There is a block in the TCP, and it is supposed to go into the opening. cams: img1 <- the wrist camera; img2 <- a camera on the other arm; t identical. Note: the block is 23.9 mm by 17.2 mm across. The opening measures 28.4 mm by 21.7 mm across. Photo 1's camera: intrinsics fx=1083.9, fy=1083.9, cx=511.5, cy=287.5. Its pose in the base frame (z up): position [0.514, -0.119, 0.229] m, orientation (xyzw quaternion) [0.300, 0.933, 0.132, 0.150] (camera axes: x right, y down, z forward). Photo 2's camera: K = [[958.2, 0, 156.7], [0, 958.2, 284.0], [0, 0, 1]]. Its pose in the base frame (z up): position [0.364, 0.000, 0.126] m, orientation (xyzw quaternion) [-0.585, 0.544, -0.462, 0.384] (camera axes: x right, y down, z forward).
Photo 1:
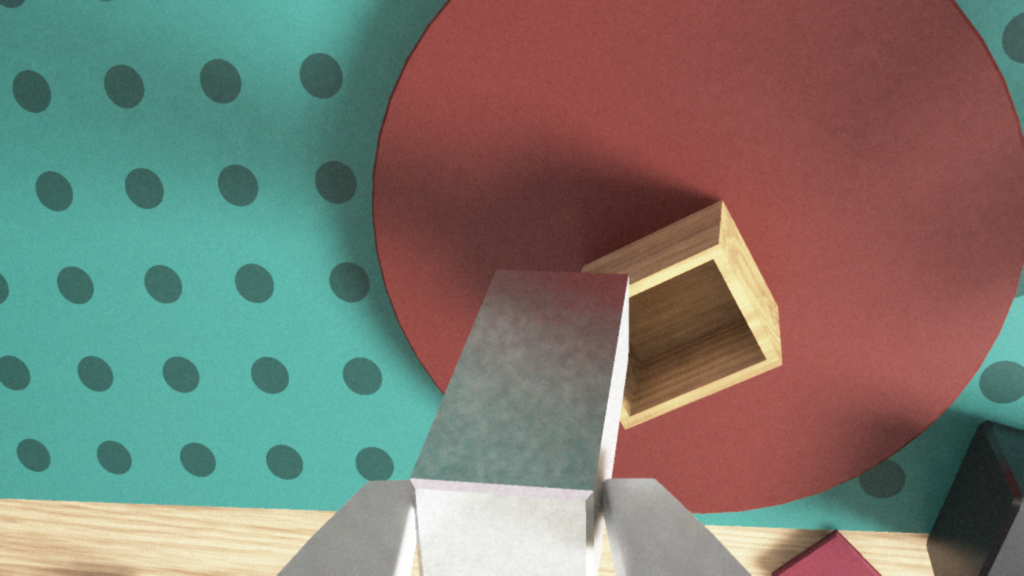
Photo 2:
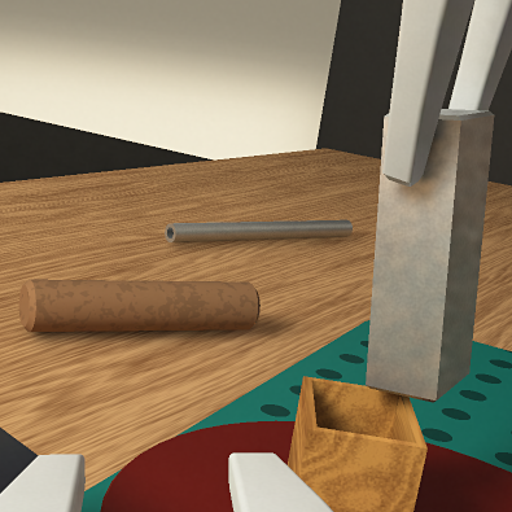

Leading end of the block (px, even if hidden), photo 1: [563, 311]
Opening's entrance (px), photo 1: [670, 340]
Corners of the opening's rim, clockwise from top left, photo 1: [575, 321], [713, 258], [766, 359], [629, 416]
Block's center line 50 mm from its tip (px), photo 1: [520, 473]
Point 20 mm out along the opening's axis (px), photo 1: [662, 385]
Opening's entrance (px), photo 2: [360, 409]
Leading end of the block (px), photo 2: [418, 382]
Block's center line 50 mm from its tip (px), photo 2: [435, 178]
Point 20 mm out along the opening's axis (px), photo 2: [376, 328]
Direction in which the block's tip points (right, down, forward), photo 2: [-0.01, 0.97, 0.24]
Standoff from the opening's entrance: 3.7 mm
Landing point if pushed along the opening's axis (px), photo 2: [415, 396]
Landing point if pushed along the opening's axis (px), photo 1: [566, 304]
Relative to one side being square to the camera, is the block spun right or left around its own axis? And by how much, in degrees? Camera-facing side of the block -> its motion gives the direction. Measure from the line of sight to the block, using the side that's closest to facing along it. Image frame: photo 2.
Left, 19 deg
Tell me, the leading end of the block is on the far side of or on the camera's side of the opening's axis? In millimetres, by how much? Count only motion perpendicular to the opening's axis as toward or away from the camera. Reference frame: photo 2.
Far side, 16.6 mm
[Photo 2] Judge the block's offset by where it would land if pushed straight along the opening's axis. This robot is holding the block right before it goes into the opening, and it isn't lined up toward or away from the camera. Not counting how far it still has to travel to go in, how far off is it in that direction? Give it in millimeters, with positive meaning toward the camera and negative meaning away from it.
-16.6 mm
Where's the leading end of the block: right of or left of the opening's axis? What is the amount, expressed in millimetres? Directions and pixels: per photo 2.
Right, 11.7 mm
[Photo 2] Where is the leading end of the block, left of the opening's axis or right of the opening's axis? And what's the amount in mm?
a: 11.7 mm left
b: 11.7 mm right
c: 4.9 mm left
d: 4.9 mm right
b
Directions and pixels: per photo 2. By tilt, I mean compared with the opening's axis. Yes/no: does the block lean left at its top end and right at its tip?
yes
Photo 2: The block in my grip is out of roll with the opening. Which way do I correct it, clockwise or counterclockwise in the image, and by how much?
Counterclockwise, by 29°.
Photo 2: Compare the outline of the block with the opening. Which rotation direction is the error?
Clockwise
